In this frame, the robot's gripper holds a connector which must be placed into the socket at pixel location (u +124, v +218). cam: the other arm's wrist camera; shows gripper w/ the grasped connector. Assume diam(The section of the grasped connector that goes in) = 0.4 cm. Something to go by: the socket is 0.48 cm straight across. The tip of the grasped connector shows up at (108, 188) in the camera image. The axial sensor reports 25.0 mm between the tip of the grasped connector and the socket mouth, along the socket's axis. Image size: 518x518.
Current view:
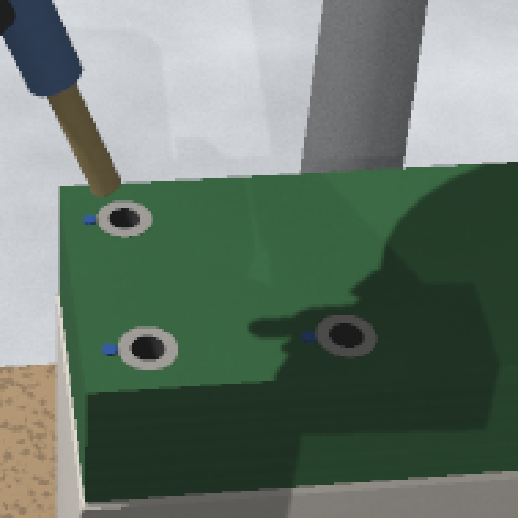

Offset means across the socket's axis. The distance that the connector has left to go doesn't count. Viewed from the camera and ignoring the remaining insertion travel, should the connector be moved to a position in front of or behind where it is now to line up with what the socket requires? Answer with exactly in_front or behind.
behind
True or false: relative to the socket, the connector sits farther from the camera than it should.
False
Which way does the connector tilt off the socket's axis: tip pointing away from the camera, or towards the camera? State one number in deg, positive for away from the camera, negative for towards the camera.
0
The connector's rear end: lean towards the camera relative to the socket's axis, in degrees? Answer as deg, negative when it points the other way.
0
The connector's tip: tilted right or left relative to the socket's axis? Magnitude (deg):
22 degrees right
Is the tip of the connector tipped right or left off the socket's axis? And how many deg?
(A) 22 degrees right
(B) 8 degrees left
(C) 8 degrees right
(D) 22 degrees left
A
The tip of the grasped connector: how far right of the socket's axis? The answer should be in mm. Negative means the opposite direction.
-2.4
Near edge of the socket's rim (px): (124, 229)
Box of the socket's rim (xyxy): [108, 208, 140, 229]
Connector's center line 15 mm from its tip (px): (64, 97)
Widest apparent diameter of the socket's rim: 32 px
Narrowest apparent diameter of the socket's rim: 20 px
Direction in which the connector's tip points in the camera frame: [0.35, 0.76, 0.54]
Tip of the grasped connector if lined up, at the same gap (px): (128, 81)
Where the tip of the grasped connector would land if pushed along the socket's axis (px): (104, 331)
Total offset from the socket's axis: 24.2 mm
